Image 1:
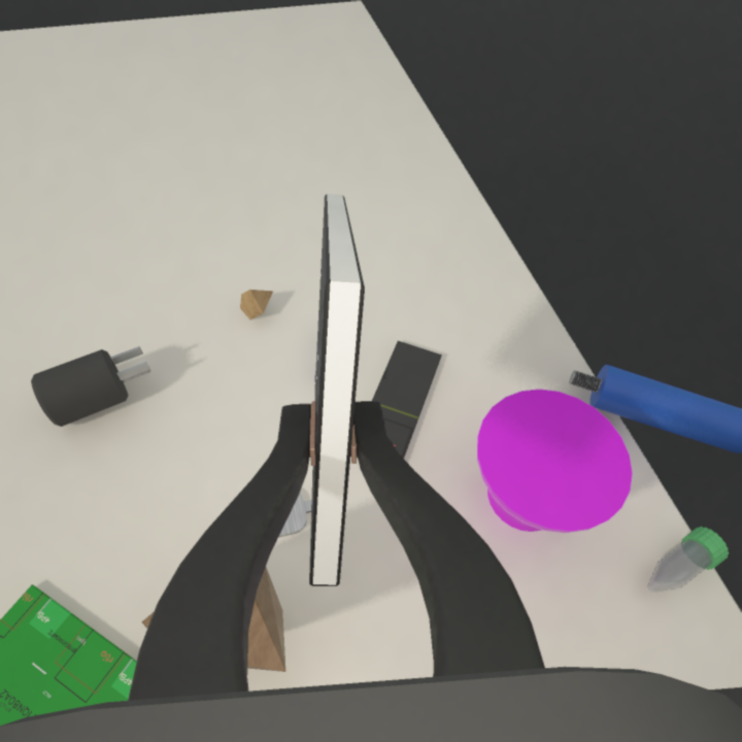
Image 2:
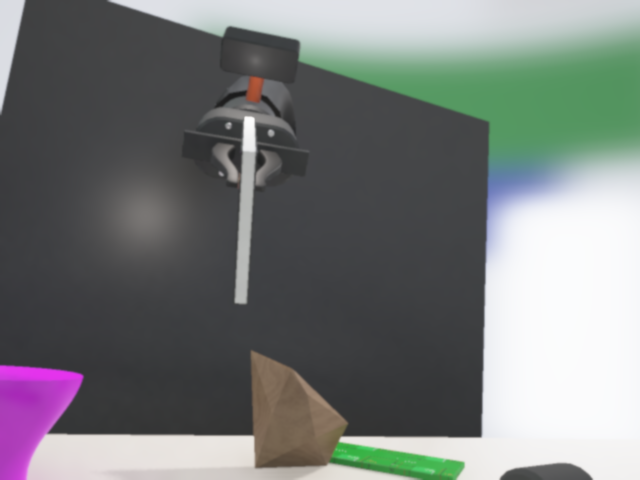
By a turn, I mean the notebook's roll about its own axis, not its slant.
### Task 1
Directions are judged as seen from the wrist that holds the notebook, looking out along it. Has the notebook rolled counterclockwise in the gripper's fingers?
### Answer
No

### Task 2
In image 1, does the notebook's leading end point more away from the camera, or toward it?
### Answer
Away

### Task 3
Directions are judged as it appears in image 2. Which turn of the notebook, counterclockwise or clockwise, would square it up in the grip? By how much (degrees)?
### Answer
Clockwise, 5 degrees

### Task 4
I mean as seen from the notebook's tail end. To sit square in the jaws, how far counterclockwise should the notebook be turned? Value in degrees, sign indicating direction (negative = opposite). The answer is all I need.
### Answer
5
